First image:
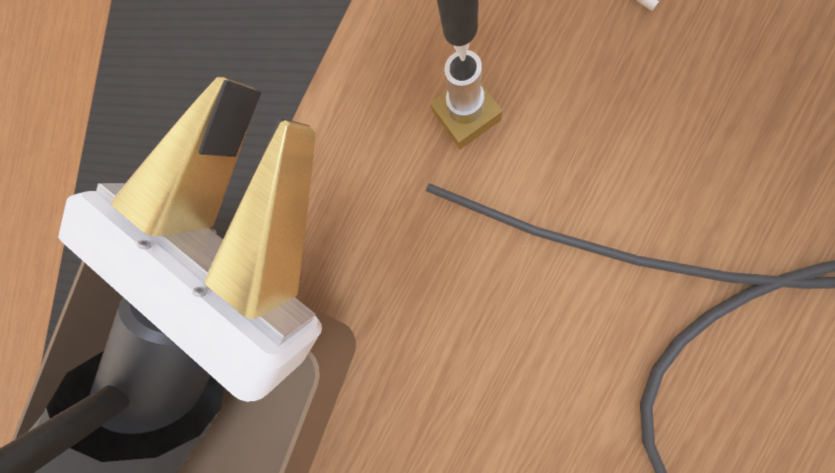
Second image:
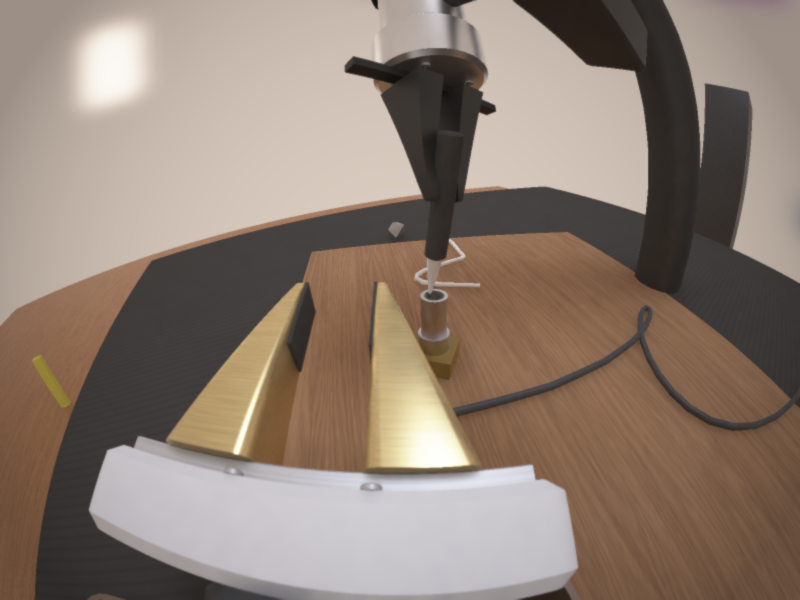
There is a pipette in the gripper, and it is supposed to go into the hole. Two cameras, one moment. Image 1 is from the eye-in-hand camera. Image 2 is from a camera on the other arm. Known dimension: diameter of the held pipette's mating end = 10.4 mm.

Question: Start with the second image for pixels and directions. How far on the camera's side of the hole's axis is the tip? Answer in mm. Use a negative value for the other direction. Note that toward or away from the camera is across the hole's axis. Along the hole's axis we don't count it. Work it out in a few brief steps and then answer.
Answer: The second image: tip at (429, 292), hole at (434, 295)
The first image: tip at (462, 58), hole at (462, 67)
Let g be the gap along the axis, d the offset away from the second image's camera, and s the offset to the right in the second image
s ≈ -2.8 mm
In the second image it looks 1.9 mm out along the axis: 0.88 g + 0.48 d = 1.9
In the first image it looks 0.2 mm across the axis (right is positive): 0.69 d + 0.73 s = 0.2
Solving: g = 0.4 mm, d = 3.3 mm
Final answer: -3.3

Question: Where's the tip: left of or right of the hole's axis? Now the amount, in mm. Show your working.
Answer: Tip at (429, 292), hole at (434, 295)
Gap along the axis ≈ 0.3 mm
Pushed straight in, it lands at (429, 293)
Its miss has a component of 4.3 px left
Scale that way ≈ 1.52 px/mm
Offset = 4.3 / 1.52 = 2.8 mm
Final answer: Left, 2.8 mm

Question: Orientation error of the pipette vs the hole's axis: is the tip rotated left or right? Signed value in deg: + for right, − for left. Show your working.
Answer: Tip at (429, 292)
50 mm back along its center line: (439, 223)
If it were straight, that would be at (428, 218)
The difference has a component of 10.6 px right
At about 1.7 px/mm, that's 10.6 / 1.7 = 6.2 mm
Its top leans asin(6.2 / 50) = 7° that way, so its tip points left
Final answer: -7

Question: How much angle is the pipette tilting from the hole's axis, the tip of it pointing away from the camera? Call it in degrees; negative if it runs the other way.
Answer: 8
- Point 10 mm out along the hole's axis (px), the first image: (462, 54)
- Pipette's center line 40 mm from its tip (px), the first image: (458, 11)
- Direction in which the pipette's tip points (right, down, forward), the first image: [0.17, -0.12, 0.98]
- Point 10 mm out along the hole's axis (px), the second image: (434, 281)
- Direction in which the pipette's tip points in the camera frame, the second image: [-0.06, 0.79, 0.61]
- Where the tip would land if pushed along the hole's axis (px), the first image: (462, 59)
